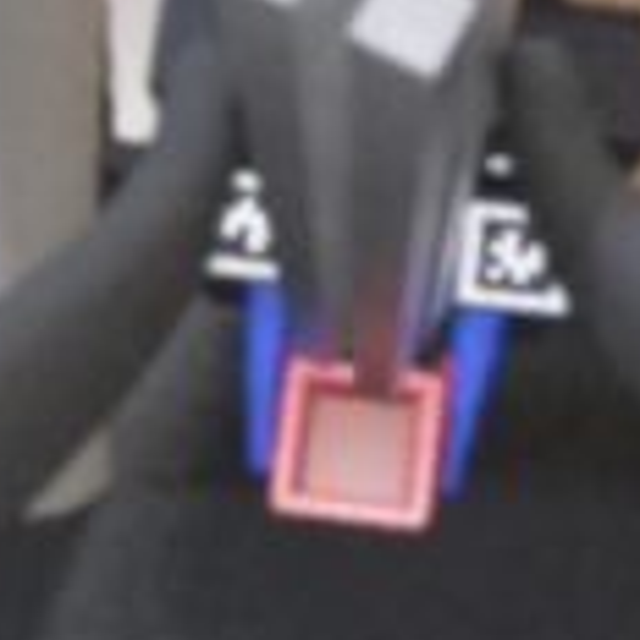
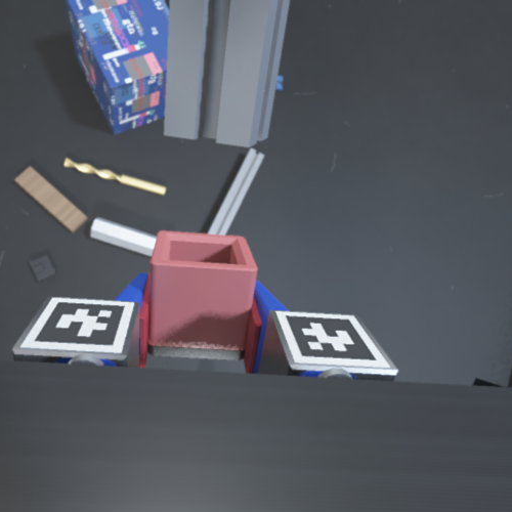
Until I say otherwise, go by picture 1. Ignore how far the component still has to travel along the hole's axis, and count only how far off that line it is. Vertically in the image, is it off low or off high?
High
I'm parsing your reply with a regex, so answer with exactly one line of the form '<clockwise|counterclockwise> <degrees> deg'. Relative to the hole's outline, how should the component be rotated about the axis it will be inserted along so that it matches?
counterclockwise 21 deg
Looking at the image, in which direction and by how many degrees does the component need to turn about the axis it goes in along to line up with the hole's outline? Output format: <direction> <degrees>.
counterclockwise 21
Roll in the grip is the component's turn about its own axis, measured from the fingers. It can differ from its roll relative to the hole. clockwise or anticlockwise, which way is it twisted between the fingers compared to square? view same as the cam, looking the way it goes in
clockwise
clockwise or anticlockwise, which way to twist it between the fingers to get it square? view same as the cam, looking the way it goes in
anticlockwise
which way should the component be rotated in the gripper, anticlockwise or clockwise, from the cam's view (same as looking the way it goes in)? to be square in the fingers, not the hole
anticlockwise
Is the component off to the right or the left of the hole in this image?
The right
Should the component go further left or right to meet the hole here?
left
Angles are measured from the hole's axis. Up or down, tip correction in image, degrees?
Up 4°
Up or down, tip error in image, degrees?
Down 4°
